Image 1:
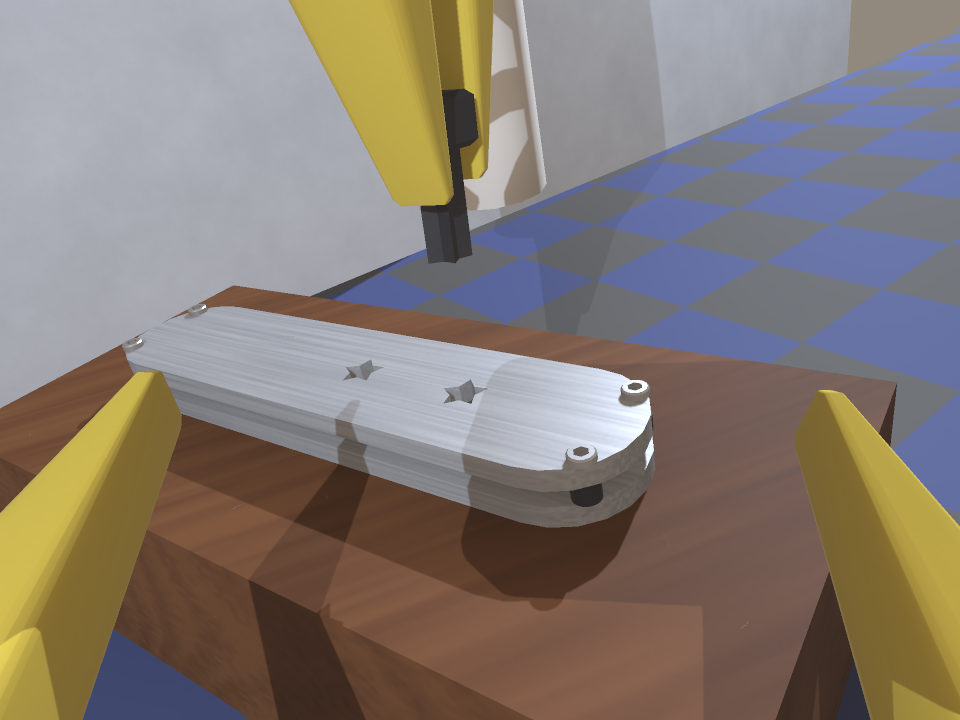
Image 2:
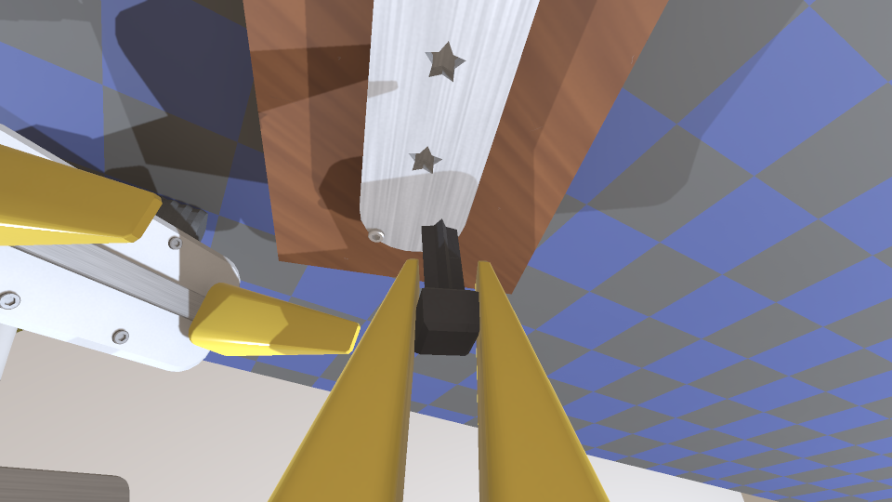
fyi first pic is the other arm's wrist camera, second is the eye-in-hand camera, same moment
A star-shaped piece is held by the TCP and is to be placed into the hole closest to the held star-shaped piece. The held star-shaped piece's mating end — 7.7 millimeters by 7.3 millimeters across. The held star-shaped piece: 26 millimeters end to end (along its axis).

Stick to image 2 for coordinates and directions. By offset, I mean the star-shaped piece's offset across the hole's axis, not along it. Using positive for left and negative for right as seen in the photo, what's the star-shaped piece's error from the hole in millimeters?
-4.2 mm
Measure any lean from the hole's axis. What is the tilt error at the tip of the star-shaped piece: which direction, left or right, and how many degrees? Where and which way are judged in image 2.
Left, 6°
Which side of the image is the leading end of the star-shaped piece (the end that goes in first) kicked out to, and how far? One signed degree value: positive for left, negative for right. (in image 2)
6°
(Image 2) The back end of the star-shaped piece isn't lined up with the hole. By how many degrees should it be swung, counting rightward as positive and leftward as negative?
-6°
